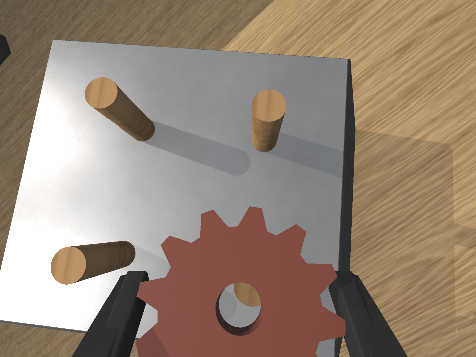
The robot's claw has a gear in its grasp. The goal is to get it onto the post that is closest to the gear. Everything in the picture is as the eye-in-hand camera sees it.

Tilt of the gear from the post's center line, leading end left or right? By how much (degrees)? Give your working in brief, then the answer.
Leading end at (239, 303)
10 mm back along its center line: (239, 306)
If it were straight, that would be at (238, 312)
The difference has a component of 1.5 px right
At about 3.25 px/mm, that's 1.5 / 3.25 = 0.5 mm
Its back end leans asin(0.5 / 10) = 3° that way, so its leading end points left
Final answer: left, 3 degrees
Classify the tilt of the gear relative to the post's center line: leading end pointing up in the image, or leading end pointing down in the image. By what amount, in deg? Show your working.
Leading end at (239, 303)
10 mm back along its center line: (239, 306)
If it were straight, that would be at (238, 312)
The difference has a component of 5.7 px up in the image
At about 3.45 px/mm, that's 5.7 / 3.45 = 1.7 mm
Its back end leans asin(1.7 / 10) = 10° that way, so its leading end points down in the image
Final answer: down, 10 degrees
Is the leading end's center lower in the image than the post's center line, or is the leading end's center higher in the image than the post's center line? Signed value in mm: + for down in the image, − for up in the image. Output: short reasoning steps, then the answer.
Leading end at (239, 303), post at (252, 286)
Gap along the axis ≈ 5.4 mm
Pushed straight on, it lands at (240, 300)
Its miss has a component of 13.3 px down in the image
Scale that way ≈ 2.91 px/mm
Offset = 13.3 / 2.91 = 4.6 mm
Final answer: 4.6
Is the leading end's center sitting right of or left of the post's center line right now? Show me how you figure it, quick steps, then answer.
Leading end at (239, 303), post at (252, 286)
Gap along the axis ≈ 5.4 mm
Pushed straight on, it lands at (240, 300)
Its miss has a component of 12.0 px left
Scale that way ≈ 2.77 px/mm
Offset = 12.0 / 2.77 = 4.3 mm
Final answer: left
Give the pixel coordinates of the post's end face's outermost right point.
(271, 286)
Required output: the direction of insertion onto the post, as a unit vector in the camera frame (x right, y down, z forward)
[0.05, 0.16, 0.99]
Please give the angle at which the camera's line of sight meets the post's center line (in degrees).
11 degrees
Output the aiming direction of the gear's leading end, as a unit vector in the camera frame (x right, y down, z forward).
[0.00, 0.32, 0.95]
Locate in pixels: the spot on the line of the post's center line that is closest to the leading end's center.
(252, 290)
